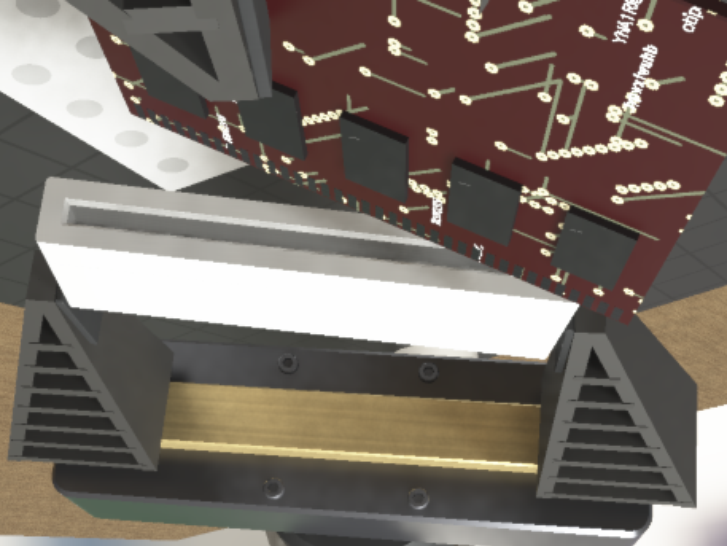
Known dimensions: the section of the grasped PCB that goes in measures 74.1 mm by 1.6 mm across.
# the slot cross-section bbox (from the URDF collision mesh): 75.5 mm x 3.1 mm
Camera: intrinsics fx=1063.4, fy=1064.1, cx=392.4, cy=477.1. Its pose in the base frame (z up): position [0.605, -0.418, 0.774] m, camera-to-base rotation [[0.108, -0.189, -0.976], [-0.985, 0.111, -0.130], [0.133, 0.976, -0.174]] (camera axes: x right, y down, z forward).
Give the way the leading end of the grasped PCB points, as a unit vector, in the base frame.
[-0.99, -0.11, 0.05]
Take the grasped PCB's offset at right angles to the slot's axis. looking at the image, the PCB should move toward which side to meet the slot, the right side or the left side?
the left side
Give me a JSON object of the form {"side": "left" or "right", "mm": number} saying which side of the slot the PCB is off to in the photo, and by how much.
{"side": "right", "mm": 8.2}
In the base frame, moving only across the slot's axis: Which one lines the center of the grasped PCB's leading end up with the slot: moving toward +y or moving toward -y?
+y
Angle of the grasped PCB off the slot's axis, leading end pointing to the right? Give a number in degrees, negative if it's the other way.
+5
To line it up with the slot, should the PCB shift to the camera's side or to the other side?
the other side
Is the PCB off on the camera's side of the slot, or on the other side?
the camera's side
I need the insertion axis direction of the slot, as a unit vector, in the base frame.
[-1.00, -0.02, 0.06]
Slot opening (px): (316, 240)
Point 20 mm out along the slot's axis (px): (318, 172)
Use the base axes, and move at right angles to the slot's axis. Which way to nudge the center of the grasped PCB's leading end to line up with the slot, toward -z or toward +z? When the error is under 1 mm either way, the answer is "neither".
-z
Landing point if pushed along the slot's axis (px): (366, 274)
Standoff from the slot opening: 19.4 mm
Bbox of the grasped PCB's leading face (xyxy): [140, 109, 621, 321]
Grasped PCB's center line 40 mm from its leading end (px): (366, 24)
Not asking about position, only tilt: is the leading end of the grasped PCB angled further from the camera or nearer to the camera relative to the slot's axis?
Further
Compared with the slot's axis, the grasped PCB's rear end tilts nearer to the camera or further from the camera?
Nearer
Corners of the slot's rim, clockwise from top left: (70, 202), (557, 259), (556, 277), (66, 221)
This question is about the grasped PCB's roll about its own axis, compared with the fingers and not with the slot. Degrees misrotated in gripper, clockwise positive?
+28°
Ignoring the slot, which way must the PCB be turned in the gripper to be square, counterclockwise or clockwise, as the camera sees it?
It must be turned counterclockwise in the gripper.
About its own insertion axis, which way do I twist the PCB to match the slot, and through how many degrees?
Counterclockwise, through 20 degrees.
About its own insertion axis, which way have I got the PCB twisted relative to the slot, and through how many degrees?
Clockwise, through 20 degrees.
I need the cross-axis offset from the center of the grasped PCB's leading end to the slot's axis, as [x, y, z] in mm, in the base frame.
[-0.5, 7.0, -6.4]
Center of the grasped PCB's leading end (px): (375, 212)
